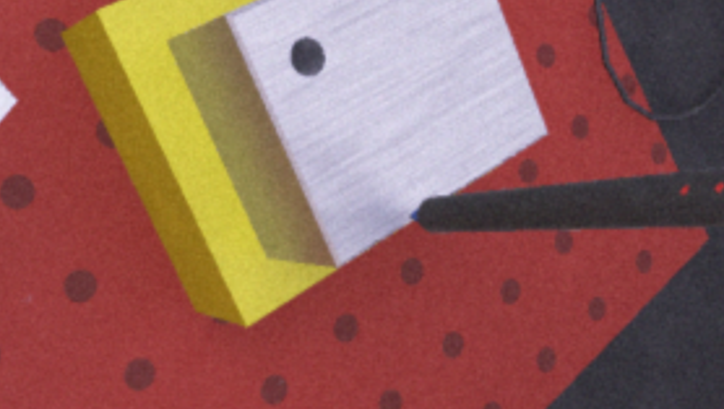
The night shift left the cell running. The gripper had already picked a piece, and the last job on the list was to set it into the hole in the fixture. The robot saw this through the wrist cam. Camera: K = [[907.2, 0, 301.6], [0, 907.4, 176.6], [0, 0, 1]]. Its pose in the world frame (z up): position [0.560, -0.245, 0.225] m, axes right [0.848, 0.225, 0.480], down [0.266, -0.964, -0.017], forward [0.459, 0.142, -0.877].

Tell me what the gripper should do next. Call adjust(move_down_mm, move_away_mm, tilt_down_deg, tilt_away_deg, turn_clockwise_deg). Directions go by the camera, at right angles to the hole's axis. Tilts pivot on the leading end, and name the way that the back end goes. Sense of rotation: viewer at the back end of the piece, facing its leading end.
adjust(-35.0, -21.1, 4, 9, 0)

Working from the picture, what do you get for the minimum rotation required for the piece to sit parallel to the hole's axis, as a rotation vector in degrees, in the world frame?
[0, 9, 0]

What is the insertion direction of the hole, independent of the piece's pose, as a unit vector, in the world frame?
[0.00, 0.00, -1.00]

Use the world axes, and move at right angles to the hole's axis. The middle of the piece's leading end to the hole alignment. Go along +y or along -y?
+y

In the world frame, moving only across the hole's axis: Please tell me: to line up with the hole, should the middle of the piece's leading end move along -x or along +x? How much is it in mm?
-x, 32.4 mm
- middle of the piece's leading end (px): (410, 215)
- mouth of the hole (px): (307, 57)
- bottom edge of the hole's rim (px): (309, 77)
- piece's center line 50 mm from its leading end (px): (549, 207)
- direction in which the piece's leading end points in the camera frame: [-0.34, 0.07, 0.94]
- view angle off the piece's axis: 26.7 degrees
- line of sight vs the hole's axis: 30.2 degrees
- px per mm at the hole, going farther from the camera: 4.3
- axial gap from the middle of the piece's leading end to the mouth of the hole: 0.4 mm
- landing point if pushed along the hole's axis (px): (409, 215)
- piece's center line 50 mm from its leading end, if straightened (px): (586, 222)
